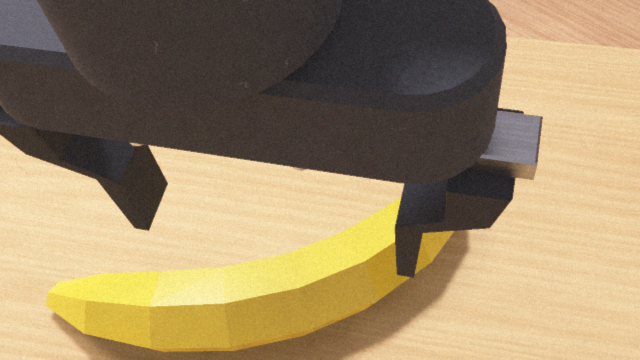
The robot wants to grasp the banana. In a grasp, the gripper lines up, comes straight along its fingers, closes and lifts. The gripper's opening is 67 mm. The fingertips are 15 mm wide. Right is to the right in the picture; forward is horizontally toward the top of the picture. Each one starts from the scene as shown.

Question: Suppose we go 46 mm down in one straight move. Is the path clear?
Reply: No.

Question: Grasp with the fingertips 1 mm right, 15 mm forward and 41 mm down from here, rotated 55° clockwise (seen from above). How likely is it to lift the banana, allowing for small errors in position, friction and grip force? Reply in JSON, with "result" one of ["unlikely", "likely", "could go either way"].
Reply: {"result": "could go either way"}

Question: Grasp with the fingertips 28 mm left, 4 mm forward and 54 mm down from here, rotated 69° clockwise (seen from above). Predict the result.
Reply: It's held firmly, and lifts cleanly.
